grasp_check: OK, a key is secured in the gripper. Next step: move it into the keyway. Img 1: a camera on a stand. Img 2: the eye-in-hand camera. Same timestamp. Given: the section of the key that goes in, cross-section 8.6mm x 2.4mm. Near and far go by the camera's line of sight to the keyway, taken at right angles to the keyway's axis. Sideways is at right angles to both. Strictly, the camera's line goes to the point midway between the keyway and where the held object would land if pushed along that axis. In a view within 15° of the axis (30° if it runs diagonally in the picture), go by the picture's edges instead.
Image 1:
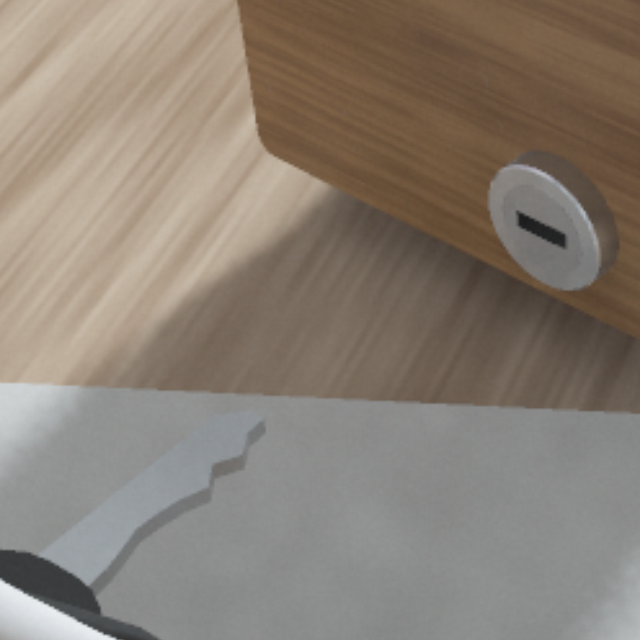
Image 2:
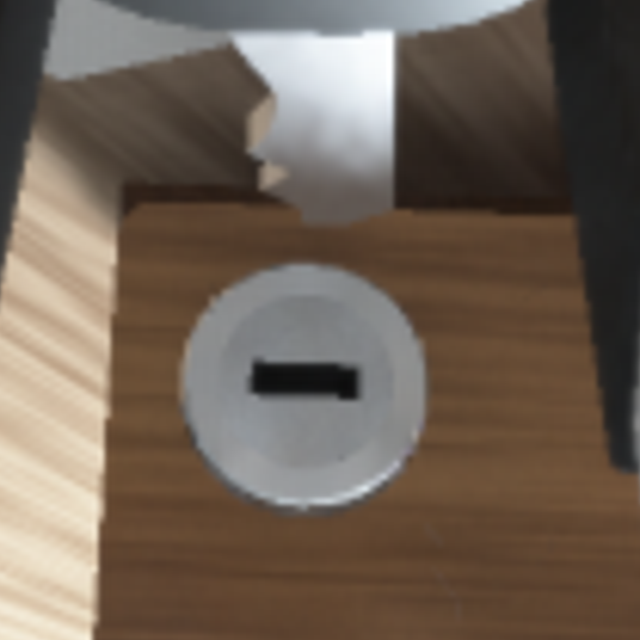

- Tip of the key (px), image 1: (257,421)
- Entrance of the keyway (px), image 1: (541,230)
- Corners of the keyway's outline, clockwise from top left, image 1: (516,210), (565,234), (566,250), (517,226)
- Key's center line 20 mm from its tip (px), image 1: (139,517)
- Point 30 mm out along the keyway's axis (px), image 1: (394,342)
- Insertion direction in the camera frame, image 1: [0.59, -0.48, 0.64]
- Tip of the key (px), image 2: (324,206)
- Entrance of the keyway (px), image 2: (305,380)
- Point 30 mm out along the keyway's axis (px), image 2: (315,267)
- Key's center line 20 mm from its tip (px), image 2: (316,88)
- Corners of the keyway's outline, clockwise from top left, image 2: (251,361), (360,365), (360,399), (250,395)
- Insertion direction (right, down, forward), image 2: [0.02, 0.43, 0.90]
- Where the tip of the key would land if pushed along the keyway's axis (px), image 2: (304,424)
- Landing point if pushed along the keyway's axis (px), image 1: (540,209)
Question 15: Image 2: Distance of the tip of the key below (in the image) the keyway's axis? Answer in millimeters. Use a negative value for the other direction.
3.7
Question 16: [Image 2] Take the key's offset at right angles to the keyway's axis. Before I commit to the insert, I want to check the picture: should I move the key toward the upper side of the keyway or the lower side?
Move it toward the upper side in the picture.
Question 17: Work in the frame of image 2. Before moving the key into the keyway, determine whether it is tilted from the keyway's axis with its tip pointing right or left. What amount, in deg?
3° right
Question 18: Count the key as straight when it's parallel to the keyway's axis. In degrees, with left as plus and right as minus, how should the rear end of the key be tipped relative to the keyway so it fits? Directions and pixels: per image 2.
-3°
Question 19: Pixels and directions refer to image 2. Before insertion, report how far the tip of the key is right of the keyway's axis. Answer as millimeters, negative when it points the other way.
-0.2
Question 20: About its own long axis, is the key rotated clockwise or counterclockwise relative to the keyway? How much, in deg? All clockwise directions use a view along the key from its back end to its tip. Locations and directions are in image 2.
0°
